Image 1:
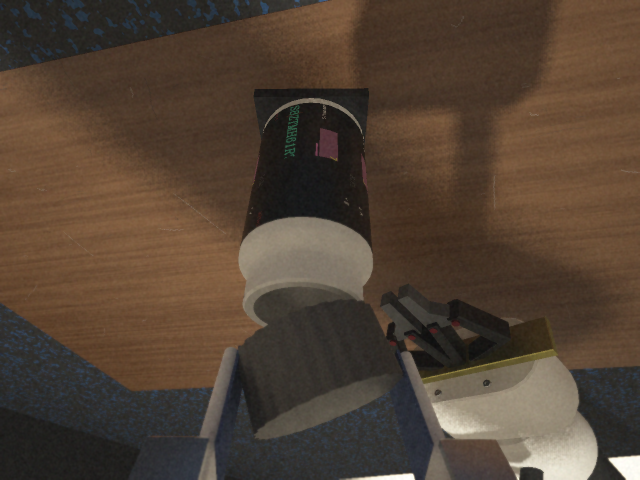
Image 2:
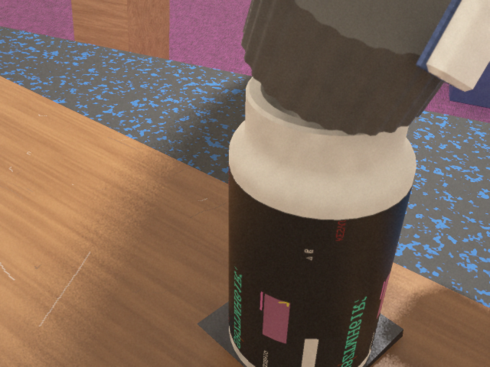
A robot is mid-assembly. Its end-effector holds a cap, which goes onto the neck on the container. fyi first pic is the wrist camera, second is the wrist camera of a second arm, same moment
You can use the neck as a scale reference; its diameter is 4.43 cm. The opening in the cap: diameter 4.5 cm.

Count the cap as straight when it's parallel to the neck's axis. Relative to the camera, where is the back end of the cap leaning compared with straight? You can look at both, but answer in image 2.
Toward the camera
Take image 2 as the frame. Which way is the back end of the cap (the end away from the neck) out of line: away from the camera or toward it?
Toward it
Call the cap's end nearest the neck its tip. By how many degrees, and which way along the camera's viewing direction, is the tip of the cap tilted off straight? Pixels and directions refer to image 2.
16° away from the camera
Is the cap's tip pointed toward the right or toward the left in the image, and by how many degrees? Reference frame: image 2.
Toward the left, 15°
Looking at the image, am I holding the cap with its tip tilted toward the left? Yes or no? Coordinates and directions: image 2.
Yes
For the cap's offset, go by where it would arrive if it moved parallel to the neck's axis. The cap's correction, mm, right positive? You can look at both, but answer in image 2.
-1.2 mm
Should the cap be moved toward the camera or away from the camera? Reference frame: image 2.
away from the camera
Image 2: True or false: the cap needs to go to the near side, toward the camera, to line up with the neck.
False
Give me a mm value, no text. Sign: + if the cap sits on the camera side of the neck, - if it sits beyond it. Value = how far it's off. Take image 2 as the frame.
1.4
